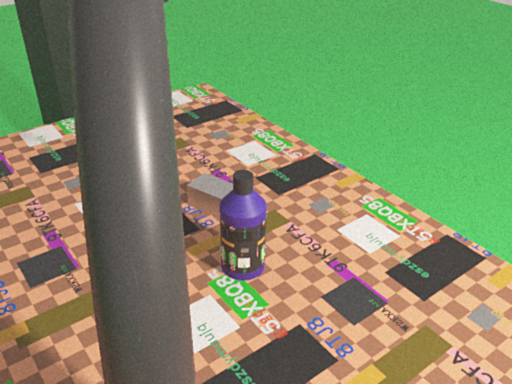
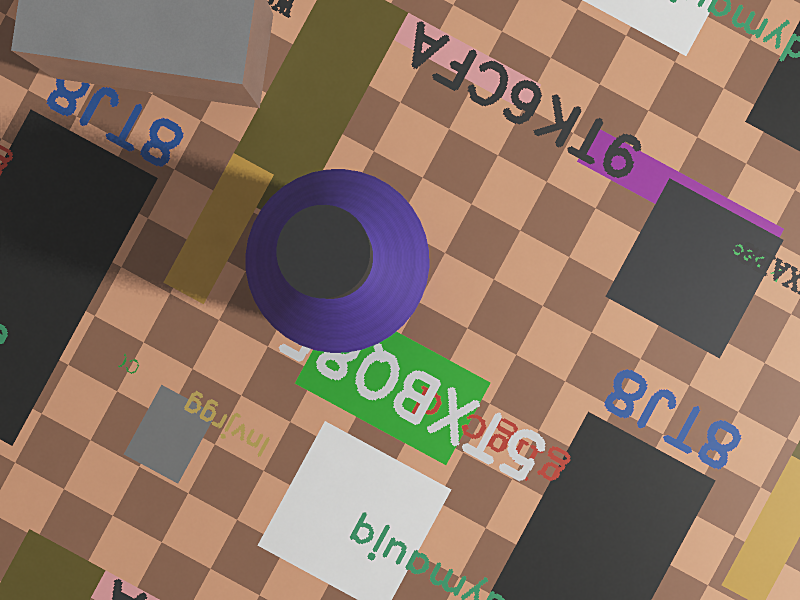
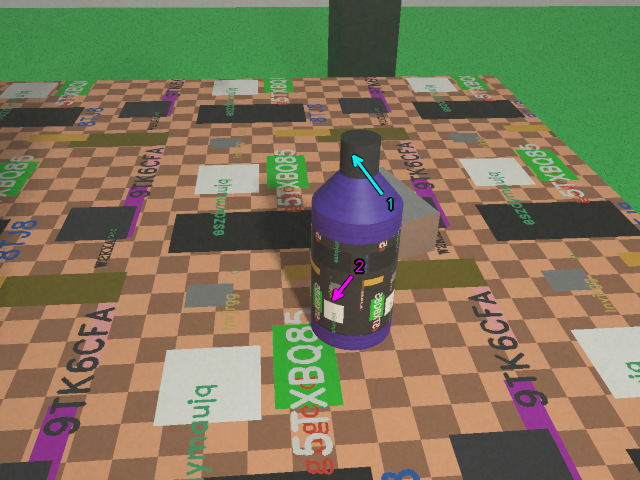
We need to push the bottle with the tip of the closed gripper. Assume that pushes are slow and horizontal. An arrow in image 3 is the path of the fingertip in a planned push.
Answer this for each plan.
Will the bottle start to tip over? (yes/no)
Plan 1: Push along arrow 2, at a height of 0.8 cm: no
